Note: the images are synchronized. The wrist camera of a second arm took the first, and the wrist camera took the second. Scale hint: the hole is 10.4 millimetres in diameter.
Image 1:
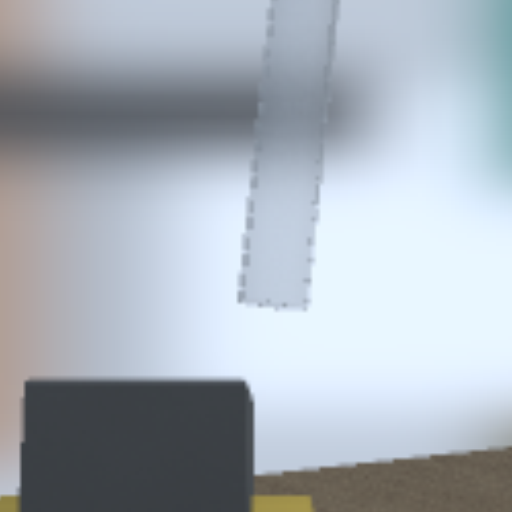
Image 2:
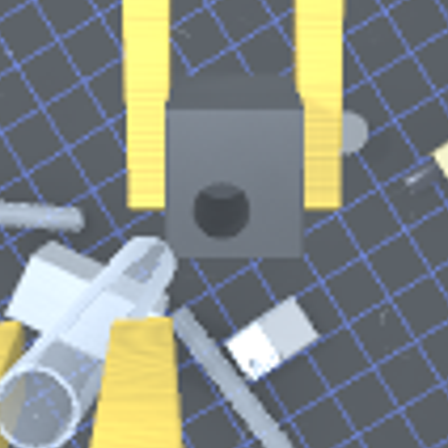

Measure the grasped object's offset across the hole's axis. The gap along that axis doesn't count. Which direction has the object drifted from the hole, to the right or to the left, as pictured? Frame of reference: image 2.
It has drifted to the left.

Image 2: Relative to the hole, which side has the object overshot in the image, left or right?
Left

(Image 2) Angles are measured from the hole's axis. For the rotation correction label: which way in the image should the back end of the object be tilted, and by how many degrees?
Right, 6°

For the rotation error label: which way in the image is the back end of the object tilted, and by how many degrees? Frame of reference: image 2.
Left, 6°

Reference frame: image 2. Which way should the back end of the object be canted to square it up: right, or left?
It should be canted right.

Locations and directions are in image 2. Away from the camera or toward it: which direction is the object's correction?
Toward the camera.

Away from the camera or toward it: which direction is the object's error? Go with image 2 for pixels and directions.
Away from the camera.

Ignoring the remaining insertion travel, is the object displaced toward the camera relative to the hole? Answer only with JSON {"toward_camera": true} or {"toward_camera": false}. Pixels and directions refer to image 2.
{"toward_camera": false}

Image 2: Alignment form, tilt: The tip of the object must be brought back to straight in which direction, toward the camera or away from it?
The tip must be brought back 4° toward the camera.

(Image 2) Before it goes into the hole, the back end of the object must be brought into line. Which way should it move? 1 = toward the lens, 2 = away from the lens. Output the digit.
2
